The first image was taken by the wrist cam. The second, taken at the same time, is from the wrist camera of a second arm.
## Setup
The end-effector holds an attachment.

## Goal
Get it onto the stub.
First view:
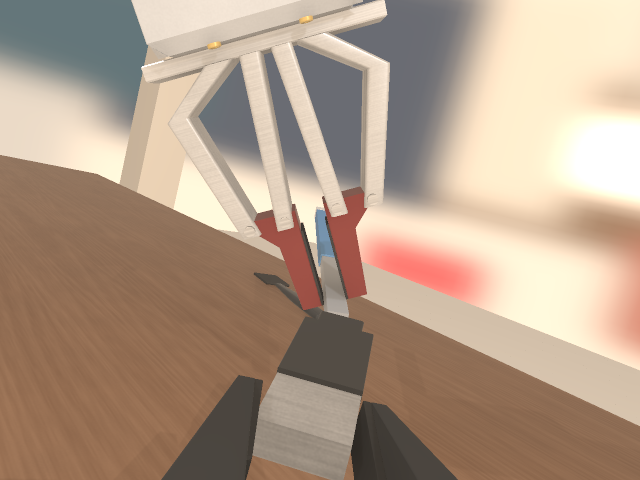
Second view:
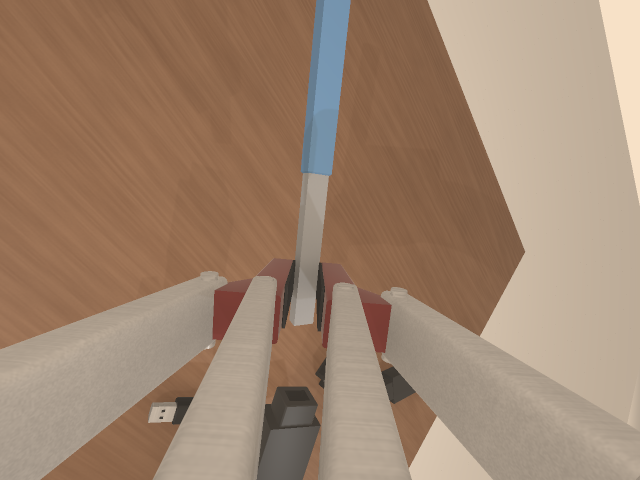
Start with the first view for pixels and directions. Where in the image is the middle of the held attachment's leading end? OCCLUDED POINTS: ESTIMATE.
[339, 331]
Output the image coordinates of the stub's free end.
[336, 318]
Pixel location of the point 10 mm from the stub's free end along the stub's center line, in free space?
[338, 331]
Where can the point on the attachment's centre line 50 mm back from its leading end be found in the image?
[306, 425]
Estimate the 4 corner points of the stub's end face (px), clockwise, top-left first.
[327, 310], [349, 314], [346, 326], [324, 323]
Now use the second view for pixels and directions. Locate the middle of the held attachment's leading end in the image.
[297, 395]
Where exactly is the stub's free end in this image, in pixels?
[301, 321]
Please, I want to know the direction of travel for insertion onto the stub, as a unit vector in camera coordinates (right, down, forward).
[0.10, -0.98, -0.15]
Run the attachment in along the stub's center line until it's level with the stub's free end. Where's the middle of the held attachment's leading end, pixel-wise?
[303, 333]
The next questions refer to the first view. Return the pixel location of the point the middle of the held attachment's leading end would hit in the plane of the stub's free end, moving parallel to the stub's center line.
[334, 295]
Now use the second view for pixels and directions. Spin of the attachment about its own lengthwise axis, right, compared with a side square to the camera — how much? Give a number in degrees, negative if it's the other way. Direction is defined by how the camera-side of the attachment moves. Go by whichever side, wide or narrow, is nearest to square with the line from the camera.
34
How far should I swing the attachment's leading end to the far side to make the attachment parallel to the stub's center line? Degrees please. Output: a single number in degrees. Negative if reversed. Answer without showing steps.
-6
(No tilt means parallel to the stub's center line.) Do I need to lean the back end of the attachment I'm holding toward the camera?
No.
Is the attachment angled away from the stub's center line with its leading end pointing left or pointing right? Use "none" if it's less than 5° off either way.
Right
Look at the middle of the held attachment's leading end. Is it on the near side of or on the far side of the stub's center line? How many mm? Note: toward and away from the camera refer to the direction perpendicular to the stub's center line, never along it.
Near side, 10.4 mm
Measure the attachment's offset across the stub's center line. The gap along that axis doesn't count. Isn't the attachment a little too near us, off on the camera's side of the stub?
Yes
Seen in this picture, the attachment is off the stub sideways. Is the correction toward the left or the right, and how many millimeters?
Toward the left, 1.6 mm
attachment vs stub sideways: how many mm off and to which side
1.6 mm, right
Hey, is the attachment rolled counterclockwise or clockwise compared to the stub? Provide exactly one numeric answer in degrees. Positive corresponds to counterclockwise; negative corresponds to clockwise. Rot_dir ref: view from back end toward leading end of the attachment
0
